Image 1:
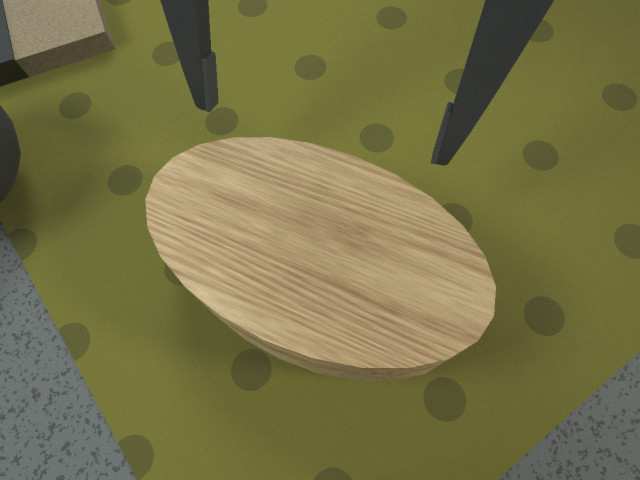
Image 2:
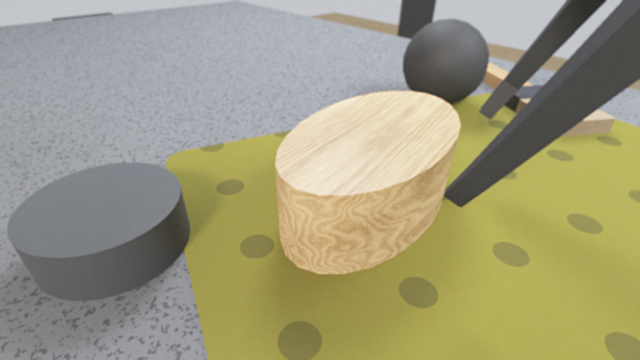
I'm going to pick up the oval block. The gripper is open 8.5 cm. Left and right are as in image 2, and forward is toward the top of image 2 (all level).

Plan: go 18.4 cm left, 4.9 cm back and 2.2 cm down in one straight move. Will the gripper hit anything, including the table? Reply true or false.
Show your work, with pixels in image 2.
Path of the gripper's tip: (471, 148) to (31, 253)
Height above the table: 3.9 cm to 1.7 cm
After 1.5 cm, a finger hits the oval block at (454, 116).
Answer: true
